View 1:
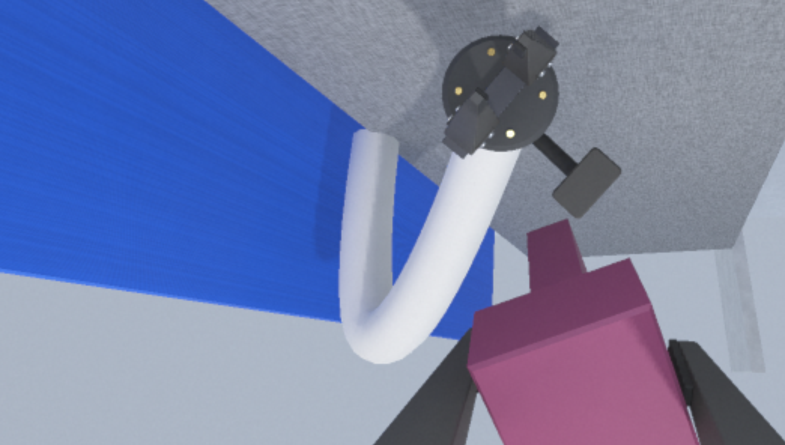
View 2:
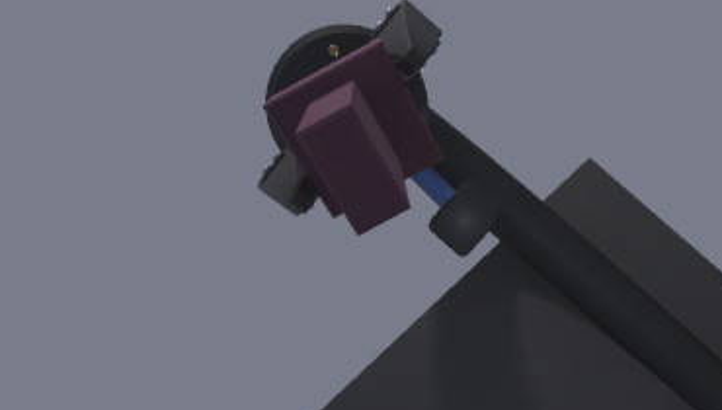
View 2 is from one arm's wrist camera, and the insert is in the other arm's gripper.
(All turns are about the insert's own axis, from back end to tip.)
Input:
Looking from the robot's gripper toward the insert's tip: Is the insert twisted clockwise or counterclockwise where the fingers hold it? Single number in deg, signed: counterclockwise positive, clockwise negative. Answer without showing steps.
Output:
22.0
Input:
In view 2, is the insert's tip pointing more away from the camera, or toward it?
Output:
Toward
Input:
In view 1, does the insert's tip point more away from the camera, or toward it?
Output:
Away
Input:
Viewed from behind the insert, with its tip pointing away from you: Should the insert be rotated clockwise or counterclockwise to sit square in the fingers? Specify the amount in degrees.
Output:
Clockwise, 22.0 deg
